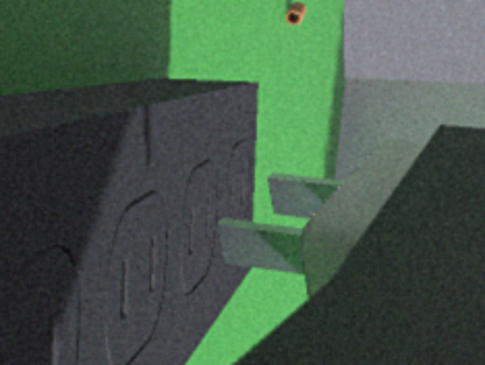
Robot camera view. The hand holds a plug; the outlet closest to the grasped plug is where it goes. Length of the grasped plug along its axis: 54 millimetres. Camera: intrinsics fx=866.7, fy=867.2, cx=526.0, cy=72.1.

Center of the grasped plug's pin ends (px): (247,215)
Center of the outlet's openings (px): (139,276)
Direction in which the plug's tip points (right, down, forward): [-0.96, -0.07, 0.27]
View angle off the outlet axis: 75°
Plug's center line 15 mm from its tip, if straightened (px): (354,217)
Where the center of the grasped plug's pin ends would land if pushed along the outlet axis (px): (150,214)
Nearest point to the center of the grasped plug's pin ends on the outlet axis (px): (240,276)
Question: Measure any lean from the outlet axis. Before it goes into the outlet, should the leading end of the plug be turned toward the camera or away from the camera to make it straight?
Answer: toward
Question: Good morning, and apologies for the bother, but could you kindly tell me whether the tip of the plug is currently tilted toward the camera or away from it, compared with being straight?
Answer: Away
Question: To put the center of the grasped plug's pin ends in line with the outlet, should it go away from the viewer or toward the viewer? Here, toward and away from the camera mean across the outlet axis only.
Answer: Toward
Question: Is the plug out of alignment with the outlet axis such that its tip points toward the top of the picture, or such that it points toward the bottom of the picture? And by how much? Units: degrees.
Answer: Up, 6°
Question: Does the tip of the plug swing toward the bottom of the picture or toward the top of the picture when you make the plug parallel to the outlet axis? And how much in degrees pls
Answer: Down, 6°
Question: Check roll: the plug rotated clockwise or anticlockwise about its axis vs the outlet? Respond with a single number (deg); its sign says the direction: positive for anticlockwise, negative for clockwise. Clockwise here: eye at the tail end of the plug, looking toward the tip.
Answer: 23
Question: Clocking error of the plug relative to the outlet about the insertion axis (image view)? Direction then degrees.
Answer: CCW 23 deg
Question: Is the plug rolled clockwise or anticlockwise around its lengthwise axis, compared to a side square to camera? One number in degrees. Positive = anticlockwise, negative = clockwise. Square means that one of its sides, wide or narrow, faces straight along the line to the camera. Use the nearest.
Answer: 36
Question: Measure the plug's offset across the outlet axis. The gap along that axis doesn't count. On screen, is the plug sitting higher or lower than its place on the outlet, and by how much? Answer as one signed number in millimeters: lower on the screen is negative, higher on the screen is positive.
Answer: +8.4 mm
